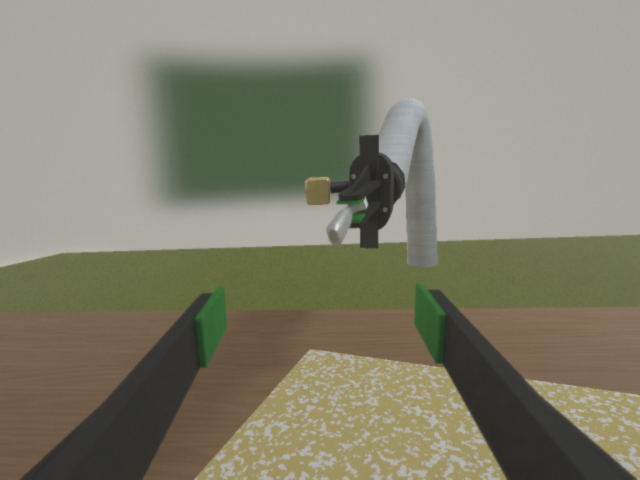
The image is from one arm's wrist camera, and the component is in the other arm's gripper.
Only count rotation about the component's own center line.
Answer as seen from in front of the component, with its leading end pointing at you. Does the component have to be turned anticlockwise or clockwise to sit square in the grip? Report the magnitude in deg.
Clockwise, 16 degrees

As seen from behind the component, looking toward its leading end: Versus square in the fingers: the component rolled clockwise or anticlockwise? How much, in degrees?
Clockwise, 16 degrees

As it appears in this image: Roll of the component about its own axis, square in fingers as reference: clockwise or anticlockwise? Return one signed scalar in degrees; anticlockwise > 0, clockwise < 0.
16
